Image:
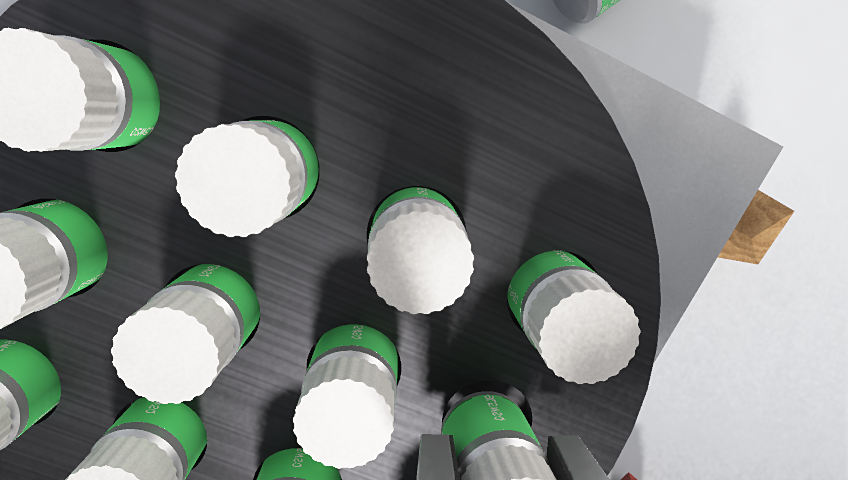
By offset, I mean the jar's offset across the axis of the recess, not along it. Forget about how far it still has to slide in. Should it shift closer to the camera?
No

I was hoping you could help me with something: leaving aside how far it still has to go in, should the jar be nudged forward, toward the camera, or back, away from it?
back

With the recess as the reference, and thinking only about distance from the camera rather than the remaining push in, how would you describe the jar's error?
Closer to the camera than the target

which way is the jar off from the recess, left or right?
left

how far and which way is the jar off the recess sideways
2 mm left

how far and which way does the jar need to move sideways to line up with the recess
2 mm right

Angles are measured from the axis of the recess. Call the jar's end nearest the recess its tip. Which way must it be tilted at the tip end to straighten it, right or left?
right

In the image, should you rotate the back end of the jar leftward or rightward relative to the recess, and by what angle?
Leftward, 4°
